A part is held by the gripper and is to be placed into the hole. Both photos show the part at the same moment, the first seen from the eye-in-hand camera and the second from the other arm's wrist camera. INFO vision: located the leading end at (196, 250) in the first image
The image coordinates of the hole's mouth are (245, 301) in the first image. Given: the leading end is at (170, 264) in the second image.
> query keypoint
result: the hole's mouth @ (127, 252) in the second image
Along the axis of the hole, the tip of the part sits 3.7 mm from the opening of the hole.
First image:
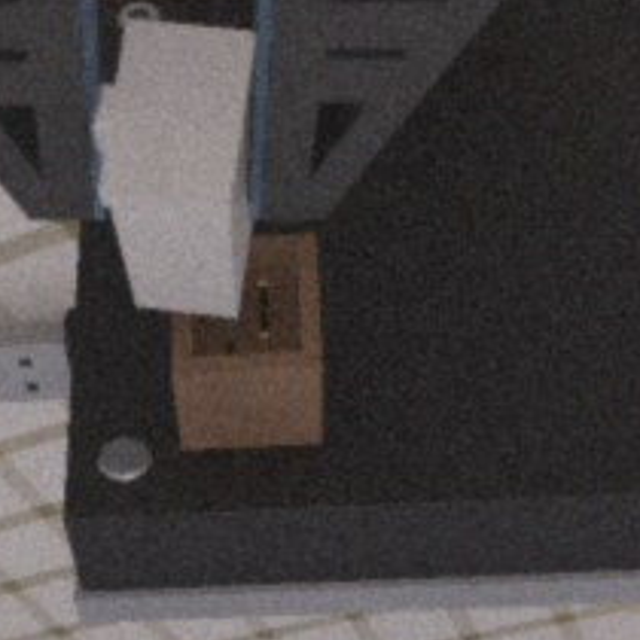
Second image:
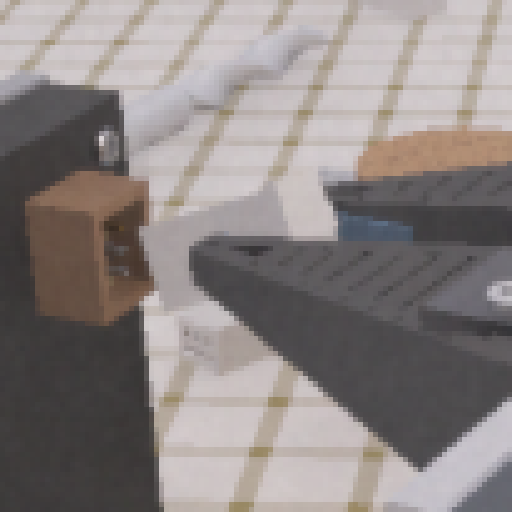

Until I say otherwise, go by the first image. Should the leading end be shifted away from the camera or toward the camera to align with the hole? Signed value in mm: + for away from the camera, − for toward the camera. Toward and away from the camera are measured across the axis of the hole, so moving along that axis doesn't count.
-2.8
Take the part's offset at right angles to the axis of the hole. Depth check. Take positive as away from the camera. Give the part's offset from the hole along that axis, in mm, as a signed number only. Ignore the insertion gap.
+2.8
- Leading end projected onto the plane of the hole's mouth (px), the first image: (200, 281)
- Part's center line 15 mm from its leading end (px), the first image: (185, 166)
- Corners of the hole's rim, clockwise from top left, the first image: (192, 254), (296, 248), (301, 351), (192, 357)
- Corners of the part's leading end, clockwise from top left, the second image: (136, 228), (177, 216), (202, 299), (162, 313)
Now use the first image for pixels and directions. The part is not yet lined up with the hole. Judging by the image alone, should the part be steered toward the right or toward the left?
Toward the right
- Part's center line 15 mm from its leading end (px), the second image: (260, 238)
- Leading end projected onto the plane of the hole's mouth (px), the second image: (145, 260)
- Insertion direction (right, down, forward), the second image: [-0.90, -0.17, 0.40]
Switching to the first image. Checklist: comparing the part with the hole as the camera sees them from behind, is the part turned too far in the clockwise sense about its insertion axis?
Yes
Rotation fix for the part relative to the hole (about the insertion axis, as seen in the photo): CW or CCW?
CCW
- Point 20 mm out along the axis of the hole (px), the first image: (233, 107)
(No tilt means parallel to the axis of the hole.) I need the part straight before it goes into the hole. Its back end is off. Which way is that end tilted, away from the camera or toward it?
Toward the camera.
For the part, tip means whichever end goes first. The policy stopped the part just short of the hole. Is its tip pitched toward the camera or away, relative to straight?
Its tip is pitched away from the camera.
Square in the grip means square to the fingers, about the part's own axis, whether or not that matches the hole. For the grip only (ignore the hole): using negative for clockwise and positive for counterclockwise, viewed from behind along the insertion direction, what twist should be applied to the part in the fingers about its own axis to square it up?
9°
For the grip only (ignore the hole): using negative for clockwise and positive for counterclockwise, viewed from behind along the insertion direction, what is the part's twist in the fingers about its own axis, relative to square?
-9°
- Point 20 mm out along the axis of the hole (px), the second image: (264, 275)
